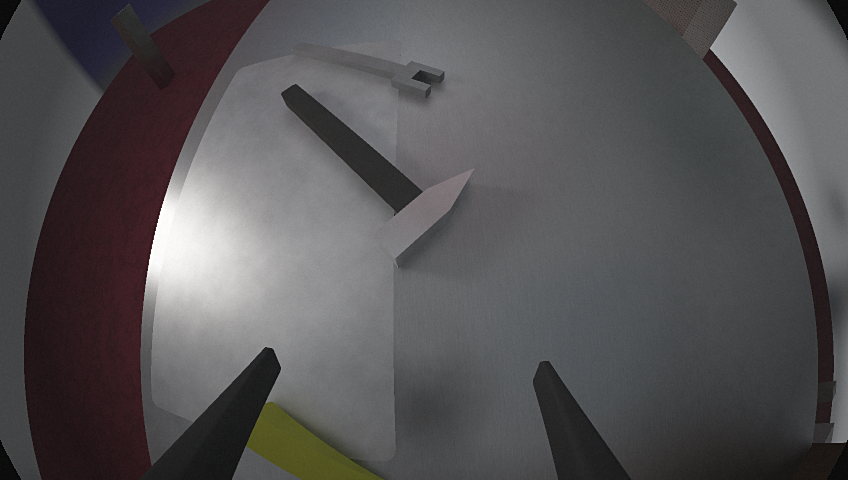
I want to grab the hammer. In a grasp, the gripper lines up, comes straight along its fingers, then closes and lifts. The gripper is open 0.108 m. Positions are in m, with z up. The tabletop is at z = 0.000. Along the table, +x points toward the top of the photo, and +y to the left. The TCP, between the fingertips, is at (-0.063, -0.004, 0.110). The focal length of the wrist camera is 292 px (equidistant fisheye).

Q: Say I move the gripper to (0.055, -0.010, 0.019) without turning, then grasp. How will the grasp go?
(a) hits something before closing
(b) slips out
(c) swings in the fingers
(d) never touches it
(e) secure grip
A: b

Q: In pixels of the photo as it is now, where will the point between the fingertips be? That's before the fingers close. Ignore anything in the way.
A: (421, 206)

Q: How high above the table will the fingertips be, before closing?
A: 0.019 m

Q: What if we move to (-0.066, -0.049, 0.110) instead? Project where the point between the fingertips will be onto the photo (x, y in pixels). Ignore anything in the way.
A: (514, 374)

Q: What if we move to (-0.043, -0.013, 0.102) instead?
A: (423, 323)
